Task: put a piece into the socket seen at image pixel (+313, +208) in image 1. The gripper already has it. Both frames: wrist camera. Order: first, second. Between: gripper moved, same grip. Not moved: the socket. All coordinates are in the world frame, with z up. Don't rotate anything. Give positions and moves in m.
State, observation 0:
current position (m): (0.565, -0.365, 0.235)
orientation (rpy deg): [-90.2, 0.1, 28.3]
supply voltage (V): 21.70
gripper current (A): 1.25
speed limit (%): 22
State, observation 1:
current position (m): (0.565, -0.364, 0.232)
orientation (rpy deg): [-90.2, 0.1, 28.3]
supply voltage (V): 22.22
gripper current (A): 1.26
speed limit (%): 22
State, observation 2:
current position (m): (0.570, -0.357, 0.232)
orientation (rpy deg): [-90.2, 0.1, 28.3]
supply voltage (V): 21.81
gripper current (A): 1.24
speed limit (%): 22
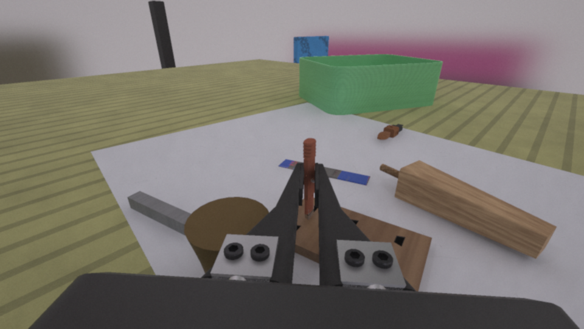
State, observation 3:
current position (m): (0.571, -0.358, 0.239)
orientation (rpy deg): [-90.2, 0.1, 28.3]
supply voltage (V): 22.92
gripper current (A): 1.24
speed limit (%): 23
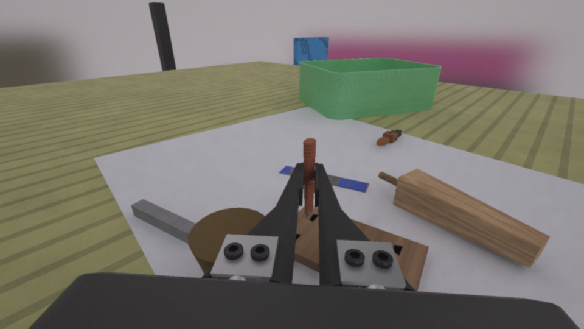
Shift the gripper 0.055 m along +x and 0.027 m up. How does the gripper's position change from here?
(0.055, 0.000, 0.027)
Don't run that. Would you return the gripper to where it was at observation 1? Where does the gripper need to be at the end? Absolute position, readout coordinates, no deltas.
(0.565, -0.364, 0.232)
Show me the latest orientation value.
[-90.2, 0.1, 28.3]
